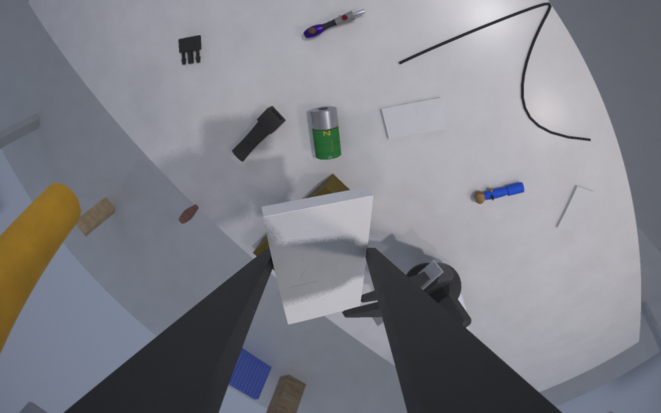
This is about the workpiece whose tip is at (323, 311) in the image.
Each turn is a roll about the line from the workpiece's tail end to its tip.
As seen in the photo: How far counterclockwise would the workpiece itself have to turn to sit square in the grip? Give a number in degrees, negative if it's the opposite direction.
-17
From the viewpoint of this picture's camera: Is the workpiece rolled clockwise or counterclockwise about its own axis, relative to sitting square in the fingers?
Counterclockwise
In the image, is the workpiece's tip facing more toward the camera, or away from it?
Away
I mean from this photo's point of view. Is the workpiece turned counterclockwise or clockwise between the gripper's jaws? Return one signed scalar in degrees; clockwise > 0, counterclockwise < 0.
-17
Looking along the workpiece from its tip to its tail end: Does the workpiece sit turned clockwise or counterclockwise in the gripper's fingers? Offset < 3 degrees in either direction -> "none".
Clockwise
